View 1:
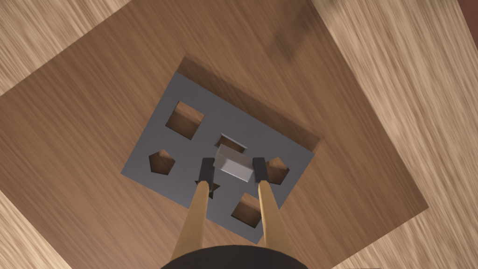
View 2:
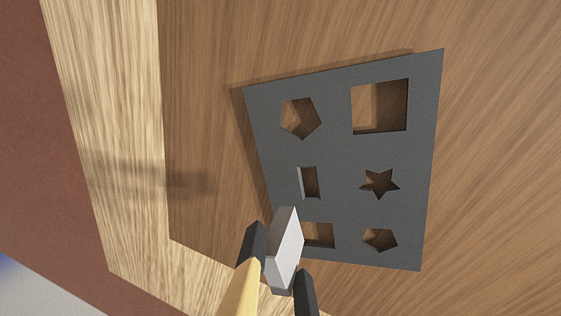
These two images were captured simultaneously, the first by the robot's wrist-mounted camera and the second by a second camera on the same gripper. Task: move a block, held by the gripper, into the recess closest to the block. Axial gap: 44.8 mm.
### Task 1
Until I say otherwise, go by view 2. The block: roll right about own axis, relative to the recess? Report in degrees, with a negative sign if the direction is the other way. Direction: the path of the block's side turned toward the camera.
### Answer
-4
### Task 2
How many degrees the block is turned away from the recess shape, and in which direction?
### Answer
4° counterclockwise
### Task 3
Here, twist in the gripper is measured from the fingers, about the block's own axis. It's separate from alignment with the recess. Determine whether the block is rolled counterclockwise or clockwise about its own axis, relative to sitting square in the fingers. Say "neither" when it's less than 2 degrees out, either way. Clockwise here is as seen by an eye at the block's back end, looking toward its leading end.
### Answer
clockwise
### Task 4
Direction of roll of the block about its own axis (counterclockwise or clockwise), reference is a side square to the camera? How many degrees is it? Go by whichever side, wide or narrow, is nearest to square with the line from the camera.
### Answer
counterclockwise, 28 degrees
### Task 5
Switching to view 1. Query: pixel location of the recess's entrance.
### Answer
(230, 146)
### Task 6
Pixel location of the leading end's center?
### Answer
(232, 155)
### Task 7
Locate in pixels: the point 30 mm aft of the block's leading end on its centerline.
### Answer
(233, 165)
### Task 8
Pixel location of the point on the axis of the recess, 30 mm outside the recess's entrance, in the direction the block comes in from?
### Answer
(231, 153)
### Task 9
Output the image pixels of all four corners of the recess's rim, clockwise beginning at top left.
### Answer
(221, 135), (245, 148), (239, 158), (216, 144)
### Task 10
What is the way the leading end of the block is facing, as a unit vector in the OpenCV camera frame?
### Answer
[-0.04, -0.15, 0.99]
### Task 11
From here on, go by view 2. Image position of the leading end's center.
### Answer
(292, 223)
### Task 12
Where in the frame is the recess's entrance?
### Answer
(309, 184)
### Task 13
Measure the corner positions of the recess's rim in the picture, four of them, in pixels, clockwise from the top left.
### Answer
(299, 168), (313, 168), (318, 198), (304, 198)
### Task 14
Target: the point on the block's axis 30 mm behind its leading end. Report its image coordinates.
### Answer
(277, 267)
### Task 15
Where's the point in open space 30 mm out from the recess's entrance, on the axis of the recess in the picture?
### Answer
(301, 208)
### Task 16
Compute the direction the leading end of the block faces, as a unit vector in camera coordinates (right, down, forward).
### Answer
[0.29, -0.42, 0.86]
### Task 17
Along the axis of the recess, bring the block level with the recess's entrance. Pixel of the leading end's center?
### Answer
(306, 183)
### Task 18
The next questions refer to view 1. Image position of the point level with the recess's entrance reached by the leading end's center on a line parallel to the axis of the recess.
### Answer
(232, 144)
